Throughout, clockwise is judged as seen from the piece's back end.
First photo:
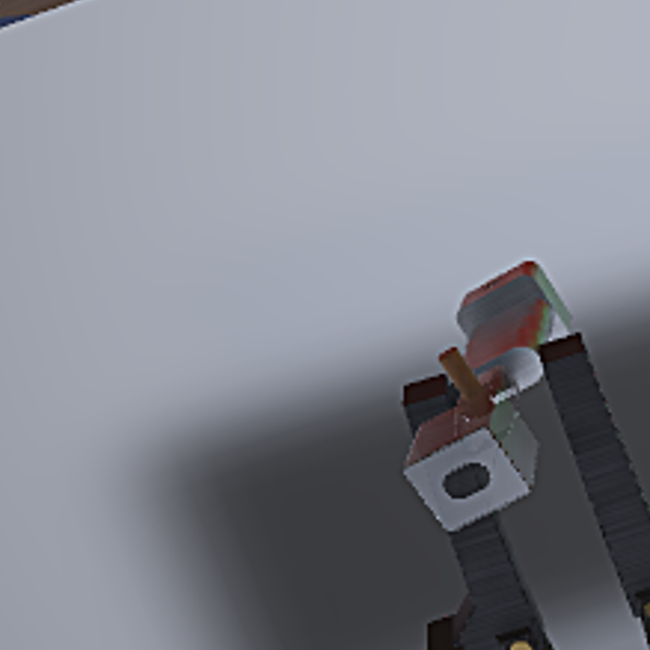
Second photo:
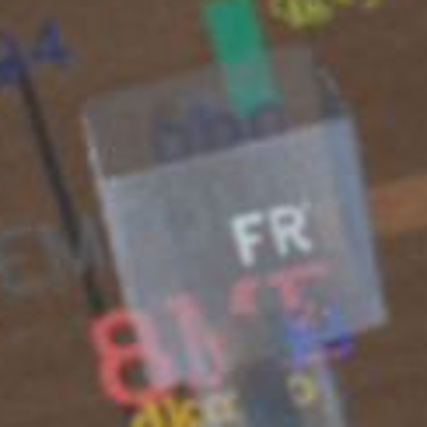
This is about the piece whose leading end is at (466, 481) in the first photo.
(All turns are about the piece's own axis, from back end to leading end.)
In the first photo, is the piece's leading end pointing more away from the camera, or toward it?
Toward
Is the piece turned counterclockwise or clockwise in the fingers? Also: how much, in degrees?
Clockwise, 15 deg
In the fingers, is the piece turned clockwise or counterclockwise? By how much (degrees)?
Clockwise, 15 deg
